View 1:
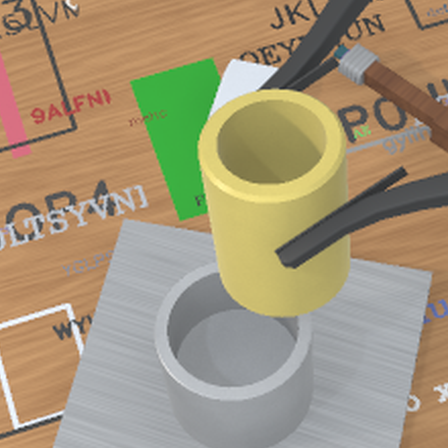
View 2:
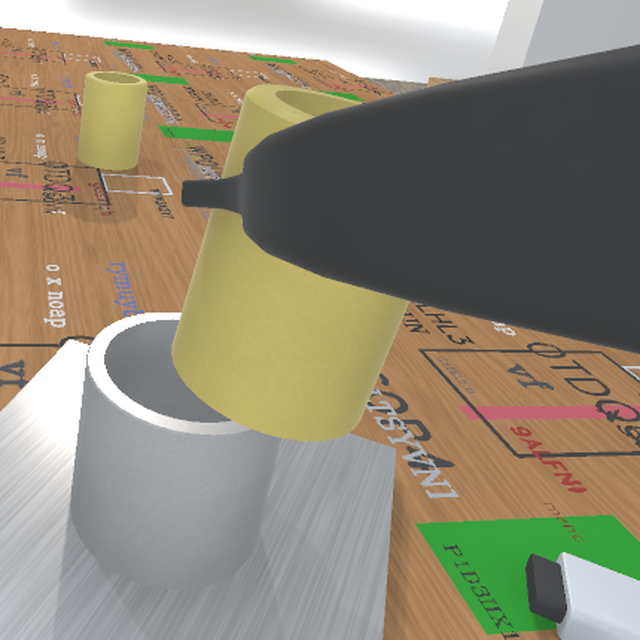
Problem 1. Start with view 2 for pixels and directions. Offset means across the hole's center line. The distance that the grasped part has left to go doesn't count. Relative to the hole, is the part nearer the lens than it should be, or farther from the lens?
Nearer
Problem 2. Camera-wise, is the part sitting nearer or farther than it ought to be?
nearer
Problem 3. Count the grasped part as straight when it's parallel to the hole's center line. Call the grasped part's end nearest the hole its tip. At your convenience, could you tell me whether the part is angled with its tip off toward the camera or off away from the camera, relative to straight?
Toward
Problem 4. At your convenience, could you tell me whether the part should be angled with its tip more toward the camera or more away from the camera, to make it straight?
Away
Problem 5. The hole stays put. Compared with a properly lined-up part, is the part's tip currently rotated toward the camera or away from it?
The tip is rotated 2.4° toward the camera.
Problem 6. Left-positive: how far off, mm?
-15.8 mm
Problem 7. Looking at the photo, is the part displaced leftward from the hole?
No
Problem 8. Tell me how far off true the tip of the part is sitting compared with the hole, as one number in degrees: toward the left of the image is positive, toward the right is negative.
5.9°
